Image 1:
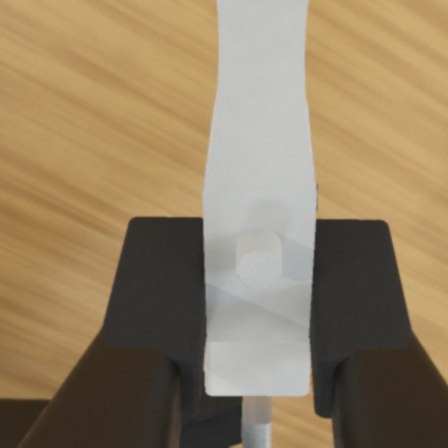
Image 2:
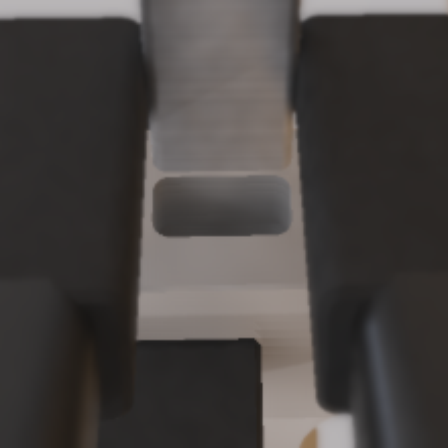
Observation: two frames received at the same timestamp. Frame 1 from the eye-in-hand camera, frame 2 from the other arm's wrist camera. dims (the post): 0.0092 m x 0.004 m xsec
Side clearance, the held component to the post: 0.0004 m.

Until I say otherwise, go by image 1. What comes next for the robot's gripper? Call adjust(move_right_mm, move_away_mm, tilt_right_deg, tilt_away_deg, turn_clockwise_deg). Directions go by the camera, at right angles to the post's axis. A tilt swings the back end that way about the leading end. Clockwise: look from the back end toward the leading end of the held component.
adjust(0.0, 0.1, 0, 0, 0)

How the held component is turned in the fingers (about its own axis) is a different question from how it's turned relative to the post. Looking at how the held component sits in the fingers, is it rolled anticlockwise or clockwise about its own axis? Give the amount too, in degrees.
0°
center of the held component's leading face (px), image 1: (257, 347)
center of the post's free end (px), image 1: (257, 398)
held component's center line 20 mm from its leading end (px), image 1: (259, 220)
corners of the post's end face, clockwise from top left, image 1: (243, 374), (271, 374), (271, 424), (241, 424)
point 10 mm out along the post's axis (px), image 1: (257, 344)
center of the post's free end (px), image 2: (222, 144)
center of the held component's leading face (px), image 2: (222, 205)
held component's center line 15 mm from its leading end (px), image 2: (223, 286)
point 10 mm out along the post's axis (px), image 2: (222, 208)
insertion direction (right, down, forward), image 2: [0.02, -0.55, -0.83]
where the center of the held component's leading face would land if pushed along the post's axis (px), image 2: (221, 144)
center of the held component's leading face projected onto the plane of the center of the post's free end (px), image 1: (257, 398)
